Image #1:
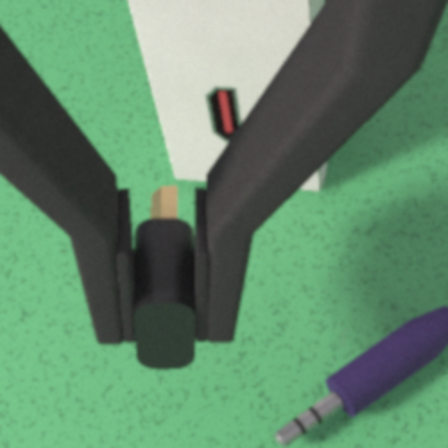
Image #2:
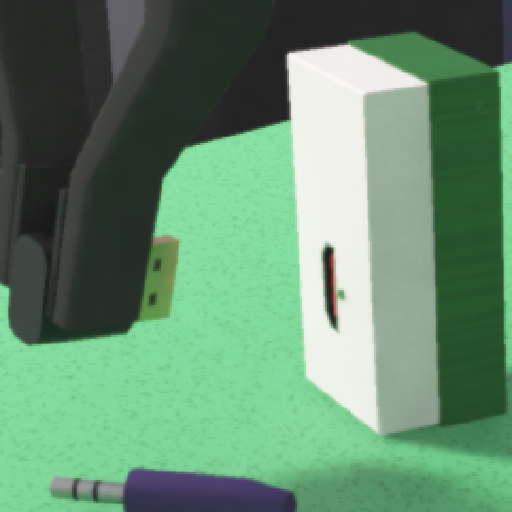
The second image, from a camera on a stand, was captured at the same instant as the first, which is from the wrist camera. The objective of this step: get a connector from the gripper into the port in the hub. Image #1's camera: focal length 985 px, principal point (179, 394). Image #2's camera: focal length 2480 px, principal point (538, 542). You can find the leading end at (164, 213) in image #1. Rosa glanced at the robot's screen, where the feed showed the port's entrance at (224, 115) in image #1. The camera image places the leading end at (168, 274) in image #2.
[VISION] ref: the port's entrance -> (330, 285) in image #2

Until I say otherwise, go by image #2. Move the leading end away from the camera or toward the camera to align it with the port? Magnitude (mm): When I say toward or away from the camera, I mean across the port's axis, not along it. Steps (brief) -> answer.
Image #2: leading end at (168, 274), port at (330, 285)
Image #1: leading end at (164, 213), port at (224, 115)
Let g be the gap along the axis, d the offset away from image #2's camera, and s the offset downward in image #2
s ≈ -6.6 mm
In image #2 it looks 26.3 mm out along the axis: 0.93 g + 0.36 d = 26.3
In image #1 it looks -5.9 mm across the axis (right is positive): -0.81 d + 0.59 s = -5.9
Solving: g = 27.3 mm, d = 2.5 mm
So: Toward, 2.5 mm
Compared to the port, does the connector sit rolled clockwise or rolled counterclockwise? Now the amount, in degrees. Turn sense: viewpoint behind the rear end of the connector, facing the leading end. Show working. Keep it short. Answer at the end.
Across its leading end, its midline runs from (163, 312) to (173, 235)
Matched to the port, that would run from (166, 314) to (170, 234)
So it's rolled about 8° clockwise
So: Clockwise, 8°
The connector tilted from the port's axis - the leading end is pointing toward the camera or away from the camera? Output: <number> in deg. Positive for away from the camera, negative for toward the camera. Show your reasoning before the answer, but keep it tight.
If it were straight, the connector would be seen about 72° from end-on
It's seen about 56° from end-on
Its rear end leans 72 - 56 = 16° toward the camera, so its leading end points away from the camera
So: 16
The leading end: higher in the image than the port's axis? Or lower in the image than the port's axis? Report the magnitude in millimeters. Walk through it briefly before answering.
Leading end at (168, 274), port at (330, 285)
Gap along the axis ≈ 27.3 mm
Pushed straight in, it lands at (318, 249)
Its miss has a component of 38.5 px up in the image
Scale that way ≈ 5.83 px/mm
Offset = 38.5 / 5.83 = 6.6 mm
So: Higher, 6.6 mm
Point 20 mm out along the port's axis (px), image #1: (202, 200)
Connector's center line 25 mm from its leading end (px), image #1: (165, 325)
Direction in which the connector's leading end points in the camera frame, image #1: [-0.01, -0.83, 0.56]
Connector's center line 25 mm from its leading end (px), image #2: (40, 289)
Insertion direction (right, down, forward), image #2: [0.88, -0.21, 0.42]
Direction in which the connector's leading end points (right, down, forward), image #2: [0.73, -0.17, 0.67]
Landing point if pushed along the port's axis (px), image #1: (197, 94)
